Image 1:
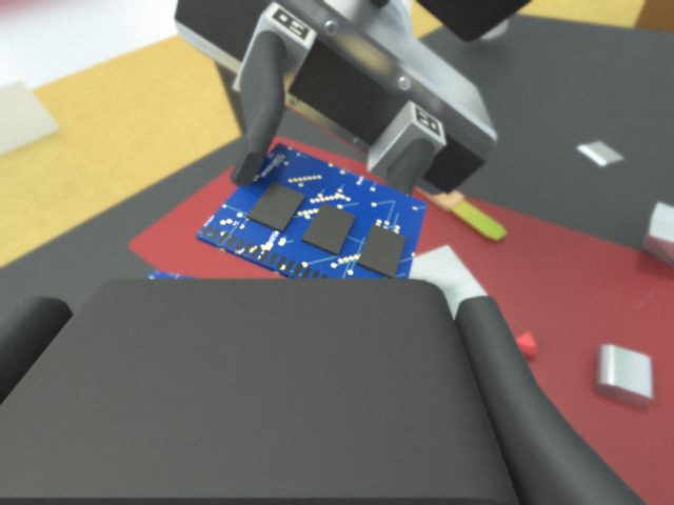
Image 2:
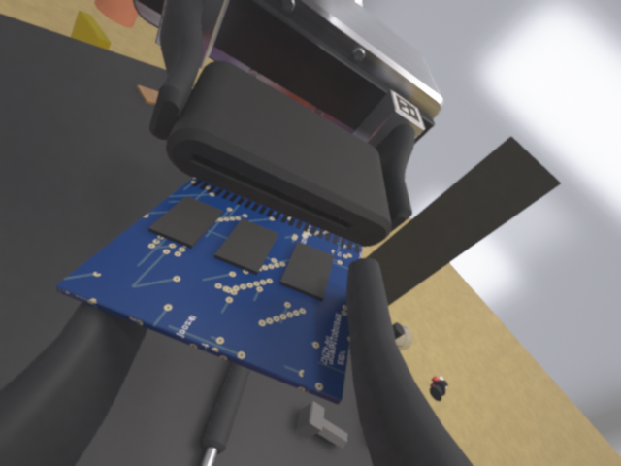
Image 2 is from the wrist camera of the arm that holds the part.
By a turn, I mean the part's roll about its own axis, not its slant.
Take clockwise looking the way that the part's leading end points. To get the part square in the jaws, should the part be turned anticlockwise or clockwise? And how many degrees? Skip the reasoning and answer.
19° anticlockwise
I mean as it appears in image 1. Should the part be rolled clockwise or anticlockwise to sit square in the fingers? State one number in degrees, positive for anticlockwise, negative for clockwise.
-19
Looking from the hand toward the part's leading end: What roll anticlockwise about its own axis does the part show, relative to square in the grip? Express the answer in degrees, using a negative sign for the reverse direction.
-19
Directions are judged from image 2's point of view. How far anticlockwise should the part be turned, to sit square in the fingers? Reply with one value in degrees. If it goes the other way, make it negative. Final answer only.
19
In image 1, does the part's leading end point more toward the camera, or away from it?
Toward
